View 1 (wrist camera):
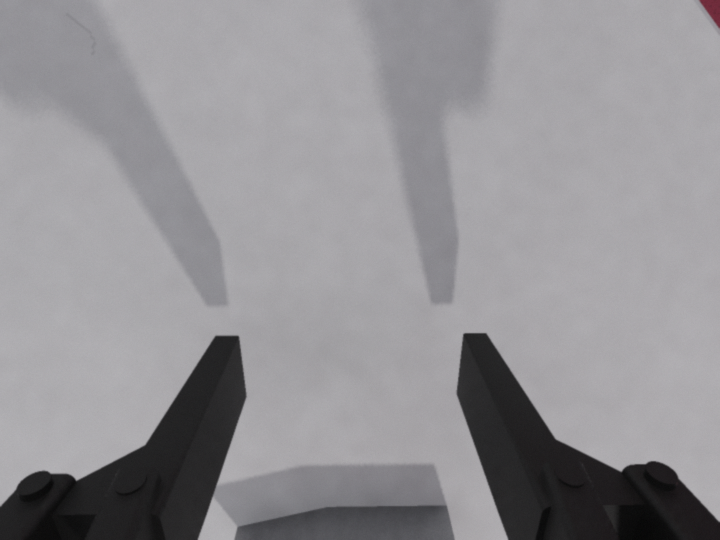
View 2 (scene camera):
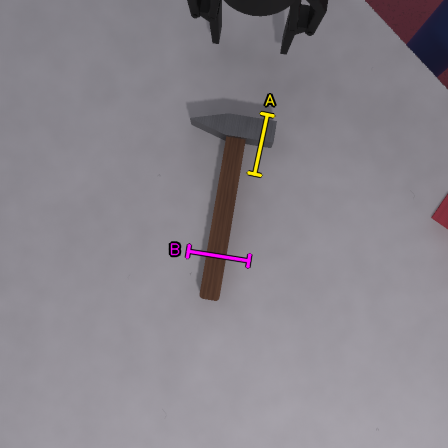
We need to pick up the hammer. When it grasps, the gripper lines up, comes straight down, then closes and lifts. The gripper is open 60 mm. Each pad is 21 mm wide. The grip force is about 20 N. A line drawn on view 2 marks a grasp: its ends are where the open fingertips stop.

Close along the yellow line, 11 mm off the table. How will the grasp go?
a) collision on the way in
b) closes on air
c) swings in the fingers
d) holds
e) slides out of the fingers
d
